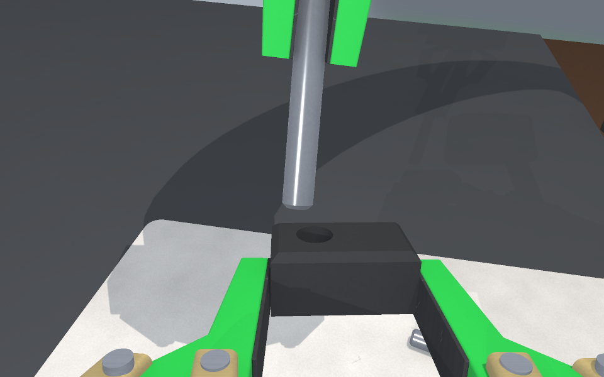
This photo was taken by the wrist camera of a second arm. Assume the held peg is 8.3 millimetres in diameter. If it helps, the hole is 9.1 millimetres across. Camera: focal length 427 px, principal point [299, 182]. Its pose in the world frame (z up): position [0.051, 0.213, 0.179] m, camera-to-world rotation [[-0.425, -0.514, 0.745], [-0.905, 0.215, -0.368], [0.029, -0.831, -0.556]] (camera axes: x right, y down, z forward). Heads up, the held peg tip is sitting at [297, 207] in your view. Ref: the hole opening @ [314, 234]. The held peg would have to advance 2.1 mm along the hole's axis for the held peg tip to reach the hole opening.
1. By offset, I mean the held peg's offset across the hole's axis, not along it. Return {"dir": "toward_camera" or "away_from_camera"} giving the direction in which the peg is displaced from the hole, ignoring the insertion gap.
{"dir": "away_from_camera"}

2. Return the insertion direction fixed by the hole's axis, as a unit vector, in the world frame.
[-0.23, 0.09, -0.97]

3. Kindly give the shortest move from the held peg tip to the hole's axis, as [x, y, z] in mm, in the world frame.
[-11.9, 0.9, 2.9]

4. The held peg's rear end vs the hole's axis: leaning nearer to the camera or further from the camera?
Further

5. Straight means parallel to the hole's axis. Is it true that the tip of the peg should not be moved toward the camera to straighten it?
Yes

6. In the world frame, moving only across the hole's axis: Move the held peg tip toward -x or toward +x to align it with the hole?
-x

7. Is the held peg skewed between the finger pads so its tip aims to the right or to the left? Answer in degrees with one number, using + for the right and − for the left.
1

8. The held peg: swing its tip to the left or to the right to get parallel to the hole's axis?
Right

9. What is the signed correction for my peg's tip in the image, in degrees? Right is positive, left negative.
4°

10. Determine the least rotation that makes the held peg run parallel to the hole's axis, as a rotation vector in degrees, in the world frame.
[-9, -11, 1]
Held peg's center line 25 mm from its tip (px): [304, 114]
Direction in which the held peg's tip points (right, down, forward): [-0.08, 0.99, 0.11]
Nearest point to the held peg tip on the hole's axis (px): [314, 226]
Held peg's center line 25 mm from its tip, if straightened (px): [298, 115]
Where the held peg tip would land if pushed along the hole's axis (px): [297, 214]
